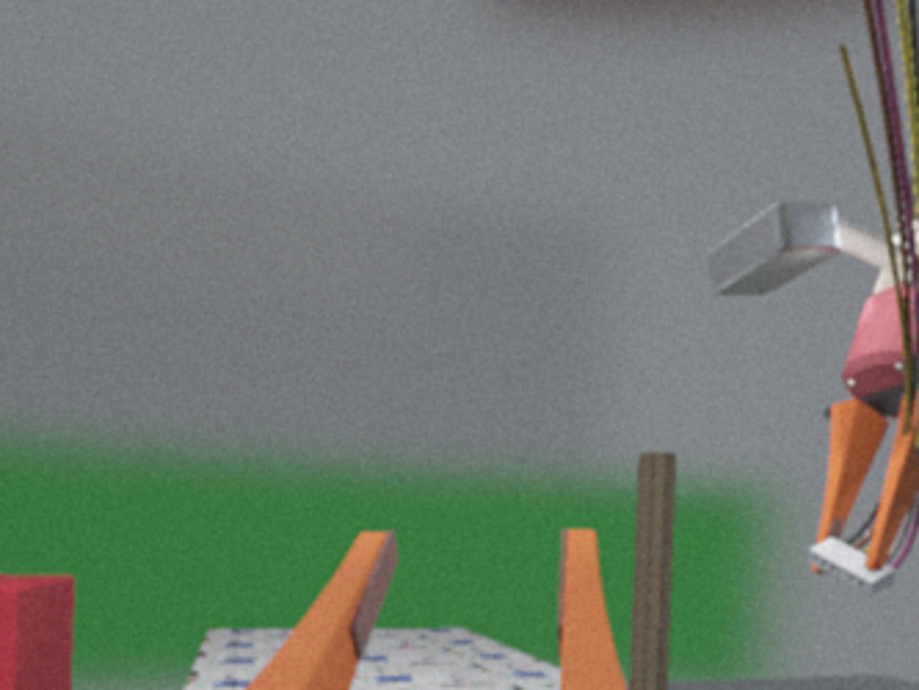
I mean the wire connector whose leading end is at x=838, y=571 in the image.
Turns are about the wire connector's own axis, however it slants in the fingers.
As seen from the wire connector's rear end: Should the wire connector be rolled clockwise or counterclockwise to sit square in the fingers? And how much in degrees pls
clockwise, 29.0 degrees

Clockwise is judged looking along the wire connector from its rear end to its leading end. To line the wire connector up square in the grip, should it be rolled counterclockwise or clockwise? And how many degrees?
clockwise, 29.0 degrees

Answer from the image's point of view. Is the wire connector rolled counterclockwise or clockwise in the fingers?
clockwise
